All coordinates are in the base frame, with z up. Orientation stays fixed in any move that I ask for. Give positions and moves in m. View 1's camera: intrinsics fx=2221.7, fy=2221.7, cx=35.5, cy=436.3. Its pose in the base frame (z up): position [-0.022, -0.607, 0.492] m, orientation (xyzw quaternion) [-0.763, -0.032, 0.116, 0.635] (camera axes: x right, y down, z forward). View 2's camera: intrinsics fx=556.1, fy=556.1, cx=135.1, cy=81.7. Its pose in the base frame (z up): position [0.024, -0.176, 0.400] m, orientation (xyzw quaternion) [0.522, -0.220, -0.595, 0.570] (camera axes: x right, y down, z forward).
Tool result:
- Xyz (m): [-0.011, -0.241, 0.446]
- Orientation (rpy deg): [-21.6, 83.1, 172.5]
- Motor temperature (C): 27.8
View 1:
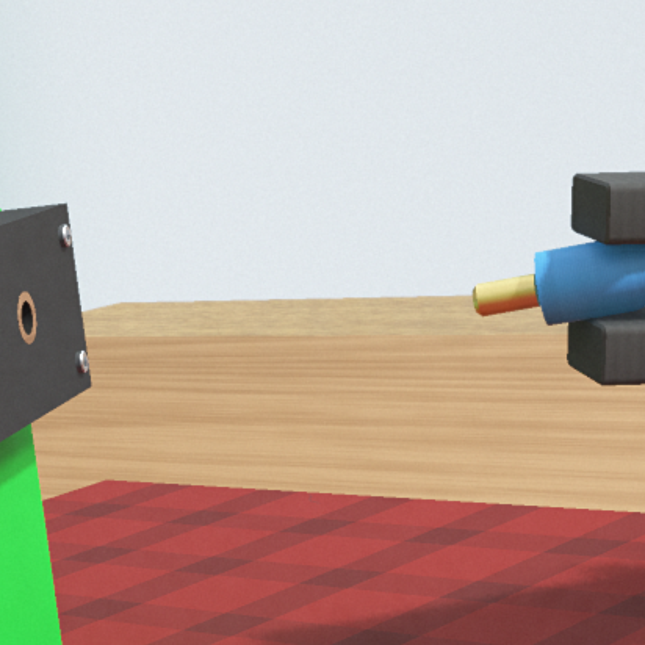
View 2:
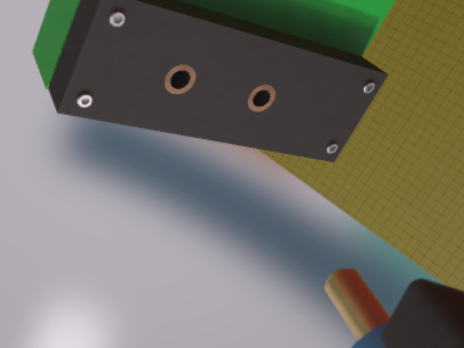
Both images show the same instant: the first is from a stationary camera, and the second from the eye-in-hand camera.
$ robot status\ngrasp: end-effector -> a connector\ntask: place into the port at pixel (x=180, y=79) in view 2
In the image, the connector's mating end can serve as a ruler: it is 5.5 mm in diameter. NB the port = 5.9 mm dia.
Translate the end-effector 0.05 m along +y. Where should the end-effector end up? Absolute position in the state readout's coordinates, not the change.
[-0.011, -0.191, 0.446]
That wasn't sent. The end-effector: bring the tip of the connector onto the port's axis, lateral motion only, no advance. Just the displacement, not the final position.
[-0.001, -0.008, 0.005]
